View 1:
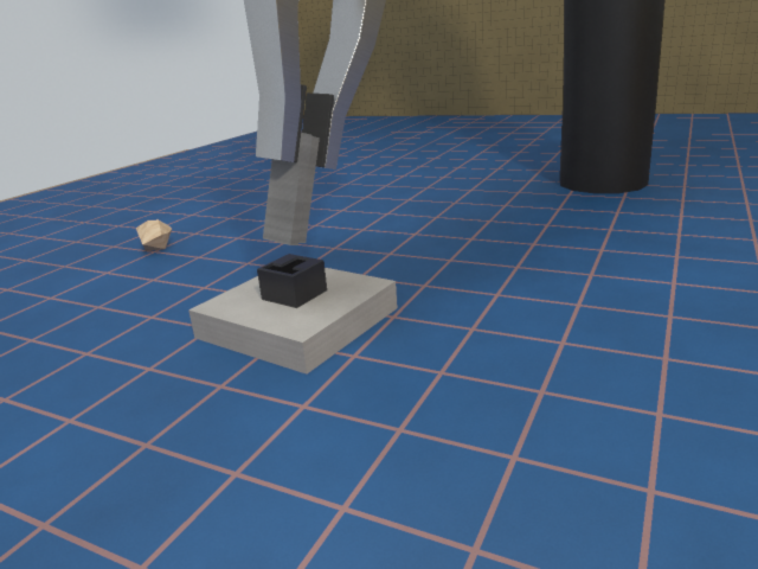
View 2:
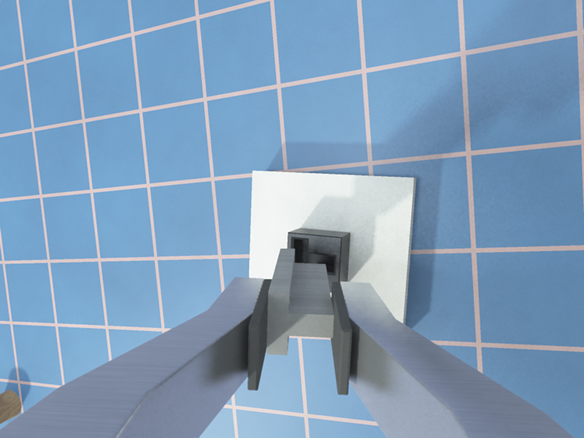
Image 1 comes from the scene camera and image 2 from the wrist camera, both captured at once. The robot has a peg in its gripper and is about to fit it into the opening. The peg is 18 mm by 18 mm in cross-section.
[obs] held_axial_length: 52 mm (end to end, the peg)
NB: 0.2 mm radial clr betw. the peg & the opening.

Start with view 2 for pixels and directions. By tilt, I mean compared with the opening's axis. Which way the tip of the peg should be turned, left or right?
It should be turned to the right.

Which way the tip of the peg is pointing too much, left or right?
It points too much to the left.

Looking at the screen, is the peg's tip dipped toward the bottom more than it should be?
No

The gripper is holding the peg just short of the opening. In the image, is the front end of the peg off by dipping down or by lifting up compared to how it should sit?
up

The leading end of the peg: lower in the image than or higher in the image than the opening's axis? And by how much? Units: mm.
lower, 1 mm

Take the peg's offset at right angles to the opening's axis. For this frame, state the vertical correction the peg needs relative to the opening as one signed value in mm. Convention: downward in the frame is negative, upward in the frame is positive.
+1 mm

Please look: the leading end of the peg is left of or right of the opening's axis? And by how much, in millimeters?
0 mm
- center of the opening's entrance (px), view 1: [290, 264]
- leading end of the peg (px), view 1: [288, 241]
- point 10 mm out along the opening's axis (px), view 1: [288, 245]
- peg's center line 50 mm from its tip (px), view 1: [301, 139]
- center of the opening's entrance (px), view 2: [312, 262]
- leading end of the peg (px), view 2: [302, 271]
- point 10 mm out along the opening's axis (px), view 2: [305, 267]
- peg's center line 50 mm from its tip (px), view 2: [300, 322]
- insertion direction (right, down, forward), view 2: [0.34, -0.09, 0.94]
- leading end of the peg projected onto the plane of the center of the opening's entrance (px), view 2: [311, 265]
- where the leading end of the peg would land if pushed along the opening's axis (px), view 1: [291, 264]
